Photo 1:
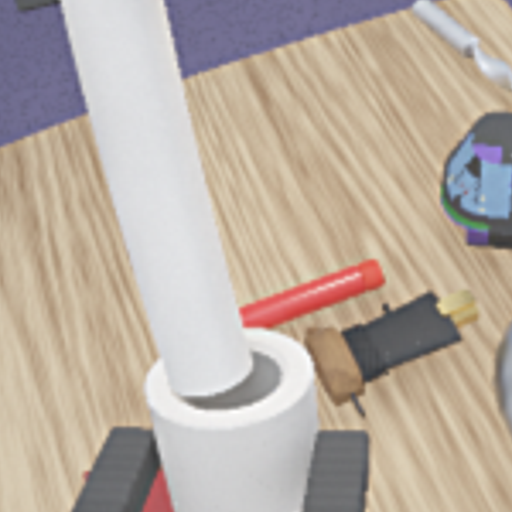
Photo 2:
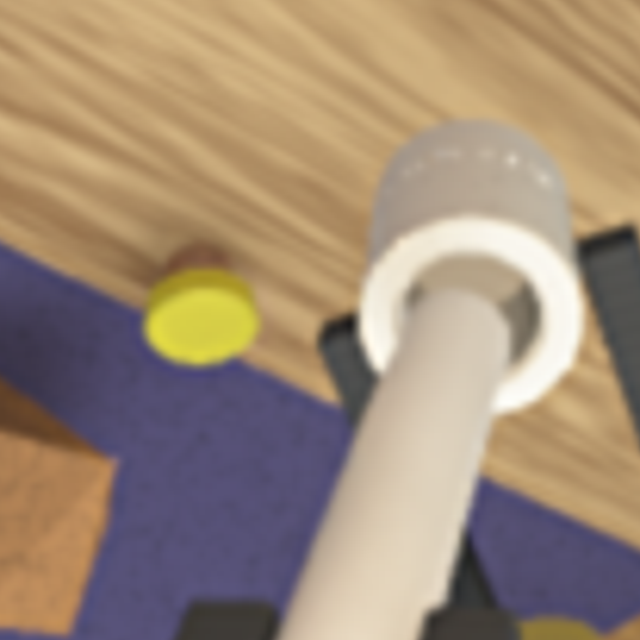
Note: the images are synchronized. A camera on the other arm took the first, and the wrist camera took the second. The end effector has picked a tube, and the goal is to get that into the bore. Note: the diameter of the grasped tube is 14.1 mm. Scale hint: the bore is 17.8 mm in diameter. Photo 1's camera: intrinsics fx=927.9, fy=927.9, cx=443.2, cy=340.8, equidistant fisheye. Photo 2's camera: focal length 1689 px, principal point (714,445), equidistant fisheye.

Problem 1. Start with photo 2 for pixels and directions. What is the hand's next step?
Tilt the tube's back end 8.5° to the right, pivoting on its tip. Move the tube 0.0019 m to the right and 0.0022 m toward the viewer. Then slide it straight in.
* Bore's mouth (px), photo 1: (228,373)
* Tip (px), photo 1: (210,372)
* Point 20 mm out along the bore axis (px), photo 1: (211,266)
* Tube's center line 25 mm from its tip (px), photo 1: (170,232)
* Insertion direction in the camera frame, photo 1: [0.00, 0.83, 0.55]
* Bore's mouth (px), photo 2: (470,321)
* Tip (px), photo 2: (455,340)
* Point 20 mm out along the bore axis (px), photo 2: (470,401)
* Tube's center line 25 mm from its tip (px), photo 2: (421,441)
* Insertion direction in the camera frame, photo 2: [-0.12, -0.52, 0.84]
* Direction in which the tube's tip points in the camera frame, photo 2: [0.02, -0.50, 0.86]
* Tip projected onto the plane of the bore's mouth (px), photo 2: (455,336)
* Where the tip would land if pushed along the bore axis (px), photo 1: (211,378)
